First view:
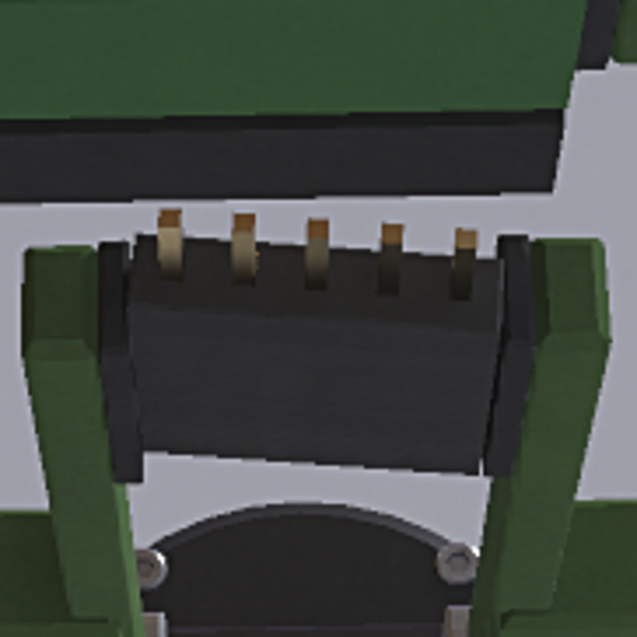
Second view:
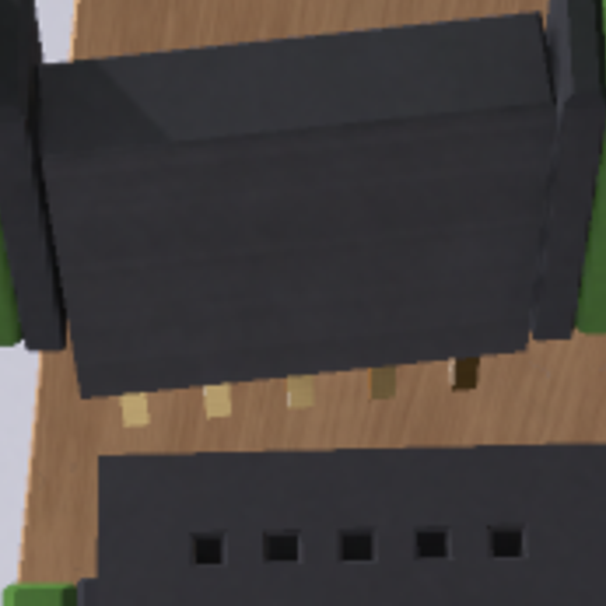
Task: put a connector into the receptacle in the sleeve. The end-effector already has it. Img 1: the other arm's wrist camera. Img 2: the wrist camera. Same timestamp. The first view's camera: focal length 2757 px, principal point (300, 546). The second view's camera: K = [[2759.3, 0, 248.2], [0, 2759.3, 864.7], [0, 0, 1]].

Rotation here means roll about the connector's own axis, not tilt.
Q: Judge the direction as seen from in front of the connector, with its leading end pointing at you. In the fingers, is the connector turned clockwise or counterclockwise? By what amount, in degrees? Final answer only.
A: clockwise, 6 degrees
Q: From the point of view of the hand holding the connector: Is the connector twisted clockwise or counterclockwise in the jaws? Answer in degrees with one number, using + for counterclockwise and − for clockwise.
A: 6
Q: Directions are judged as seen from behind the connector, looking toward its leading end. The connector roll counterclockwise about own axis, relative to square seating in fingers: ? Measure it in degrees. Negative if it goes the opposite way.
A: 6
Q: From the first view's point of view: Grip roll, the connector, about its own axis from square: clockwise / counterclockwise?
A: clockwise
